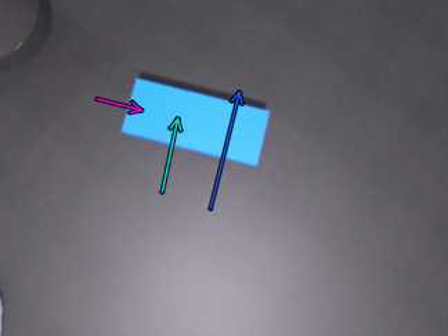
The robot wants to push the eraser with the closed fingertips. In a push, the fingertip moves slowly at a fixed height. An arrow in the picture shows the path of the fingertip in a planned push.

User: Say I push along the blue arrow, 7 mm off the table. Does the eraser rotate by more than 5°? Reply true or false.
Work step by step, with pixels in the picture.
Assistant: The push goes from (210, 209) to (239, 92).
In the picture, it goes mostly up.
The center of mass is at (196, 123).
The push's line passes right of the center of mass.
Pushing up, right of the center of mass, turns it counterclockwise.
Answer: true
